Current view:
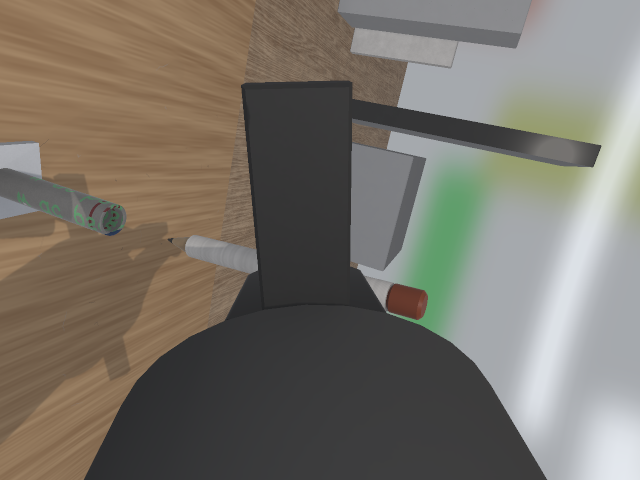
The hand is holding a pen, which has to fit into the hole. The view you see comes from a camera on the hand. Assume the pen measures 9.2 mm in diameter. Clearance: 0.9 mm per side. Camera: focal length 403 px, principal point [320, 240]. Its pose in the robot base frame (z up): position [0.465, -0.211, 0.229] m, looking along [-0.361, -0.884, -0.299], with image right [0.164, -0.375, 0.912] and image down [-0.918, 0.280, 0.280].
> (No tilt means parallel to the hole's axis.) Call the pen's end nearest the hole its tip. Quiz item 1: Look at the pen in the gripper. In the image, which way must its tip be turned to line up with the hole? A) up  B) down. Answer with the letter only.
A
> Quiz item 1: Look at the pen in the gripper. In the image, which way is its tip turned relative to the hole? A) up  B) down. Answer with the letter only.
B
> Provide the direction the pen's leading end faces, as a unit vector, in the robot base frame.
[-0.14, -0.12, -0.98]
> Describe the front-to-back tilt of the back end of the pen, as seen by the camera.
Leaning toward the camera
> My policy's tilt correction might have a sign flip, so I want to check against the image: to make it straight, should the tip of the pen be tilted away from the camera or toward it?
The tip should be tilted toward the camera.
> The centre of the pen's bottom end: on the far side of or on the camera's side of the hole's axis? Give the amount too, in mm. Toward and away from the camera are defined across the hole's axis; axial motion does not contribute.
0.1 mm to the camera's side
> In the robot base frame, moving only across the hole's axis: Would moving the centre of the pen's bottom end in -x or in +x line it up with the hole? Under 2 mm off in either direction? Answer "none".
none
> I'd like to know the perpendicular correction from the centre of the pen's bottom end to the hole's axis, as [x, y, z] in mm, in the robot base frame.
[0.0, -0.1, 0.0]
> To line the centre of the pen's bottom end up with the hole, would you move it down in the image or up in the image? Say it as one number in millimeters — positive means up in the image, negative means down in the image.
0.0
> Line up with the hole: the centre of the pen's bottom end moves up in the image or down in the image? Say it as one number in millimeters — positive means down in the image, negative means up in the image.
0.0
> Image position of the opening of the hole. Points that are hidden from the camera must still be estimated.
[114, 220]
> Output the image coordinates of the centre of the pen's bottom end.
[168, 239]
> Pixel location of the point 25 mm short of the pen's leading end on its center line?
[213, 251]
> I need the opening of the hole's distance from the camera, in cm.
20.0 cm
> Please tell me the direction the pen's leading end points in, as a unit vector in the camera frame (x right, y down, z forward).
[-0.88, -0.18, 0.45]
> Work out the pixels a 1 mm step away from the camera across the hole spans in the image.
1.8
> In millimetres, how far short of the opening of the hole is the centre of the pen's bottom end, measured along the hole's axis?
30.1 mm
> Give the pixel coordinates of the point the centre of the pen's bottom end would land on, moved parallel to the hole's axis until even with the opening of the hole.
[113, 220]
